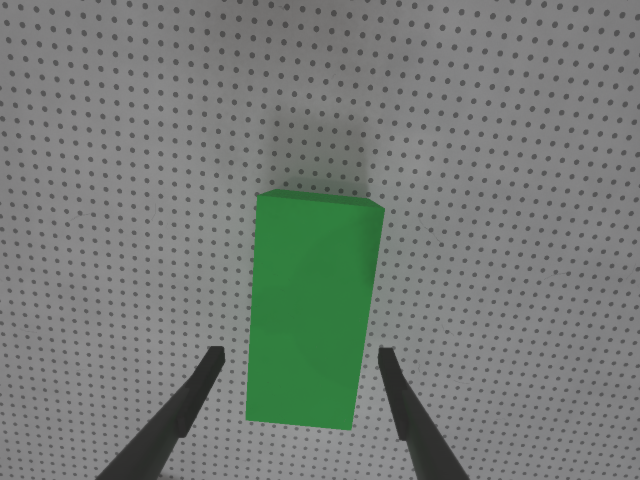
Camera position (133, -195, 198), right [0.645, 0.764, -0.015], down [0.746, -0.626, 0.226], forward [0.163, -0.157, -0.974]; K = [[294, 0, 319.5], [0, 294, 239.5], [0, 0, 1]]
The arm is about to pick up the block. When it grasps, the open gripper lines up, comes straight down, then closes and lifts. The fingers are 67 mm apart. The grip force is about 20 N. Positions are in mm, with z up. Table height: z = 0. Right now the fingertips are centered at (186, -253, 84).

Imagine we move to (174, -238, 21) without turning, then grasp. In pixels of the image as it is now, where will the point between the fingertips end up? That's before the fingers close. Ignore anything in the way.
(314, 269)

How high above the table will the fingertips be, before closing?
21 mm

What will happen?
It's held firmly, and lifts cleanly.

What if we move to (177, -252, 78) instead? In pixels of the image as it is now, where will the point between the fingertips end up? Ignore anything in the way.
(290, 333)

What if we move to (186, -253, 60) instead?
(304, 326)
